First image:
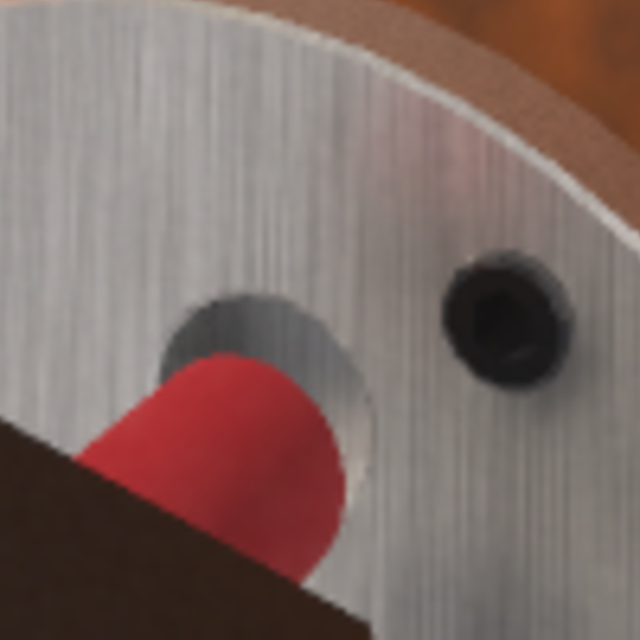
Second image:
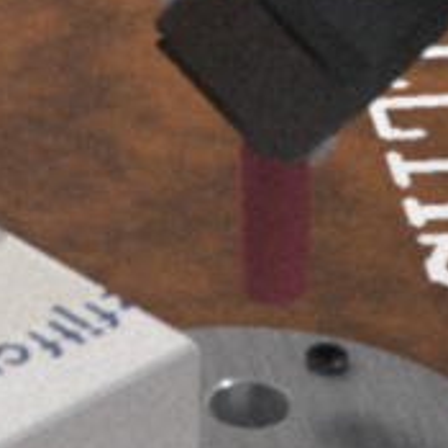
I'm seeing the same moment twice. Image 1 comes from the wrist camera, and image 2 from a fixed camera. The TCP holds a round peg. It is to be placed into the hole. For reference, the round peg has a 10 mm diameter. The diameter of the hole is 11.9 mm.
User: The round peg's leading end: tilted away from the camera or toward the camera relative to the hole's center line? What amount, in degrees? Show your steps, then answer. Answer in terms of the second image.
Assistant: If it were straight, the round peg would be seen about 58° from end-on
It's seen about 60° from end-on
Its back end leans 60 - 58 = 2° away from the camera, so its leading end points toward the camera
Answer: 2° toward
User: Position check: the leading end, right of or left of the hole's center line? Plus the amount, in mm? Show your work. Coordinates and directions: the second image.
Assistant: Leading end at [274, 289], hole at [249, 403]
Gap along the axis ≈ 16.3 mm
Pushed straight in, it lands at [270, 385]
Its miss has a component of 21.0 px right
Scale that way ≈ 6.99 px/mm
Offset = 21.0 / 6.99 = 3.0 mm
Answer: 3.0 mm right
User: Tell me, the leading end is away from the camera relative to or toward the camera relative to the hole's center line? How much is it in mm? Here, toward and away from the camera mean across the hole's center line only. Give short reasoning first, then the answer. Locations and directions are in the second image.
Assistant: The second image: leading end at [274, 289], hole at [249, 403]
The first image: leading end at [244, 467], hole at [259, 416]
Let g be the gap along the axis, d the offset away from the second image's camera, and s the offset to the right in the second image
s ≈ 3.0 mm
In the second image it looks 16.1 mm out along the axis: 0.83 g + 0.56 d = 16.1
In the first image it looks 2.1 mm out along the axis: 0.43 g - 0.83 d - 0.35 s = 2.1
Solving: g = 16.3 mm, d = 4.6 mm
Answer: 4.6 mm away
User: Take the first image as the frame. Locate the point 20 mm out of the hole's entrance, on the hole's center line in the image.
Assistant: [134, 563]
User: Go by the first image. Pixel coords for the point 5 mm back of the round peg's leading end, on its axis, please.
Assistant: [211, 500]
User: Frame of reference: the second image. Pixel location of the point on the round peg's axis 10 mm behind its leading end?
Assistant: [274, 226]
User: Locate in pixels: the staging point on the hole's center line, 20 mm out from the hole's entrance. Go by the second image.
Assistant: [252, 283]
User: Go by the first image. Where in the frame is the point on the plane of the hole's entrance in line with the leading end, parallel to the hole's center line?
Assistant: [335, 357]
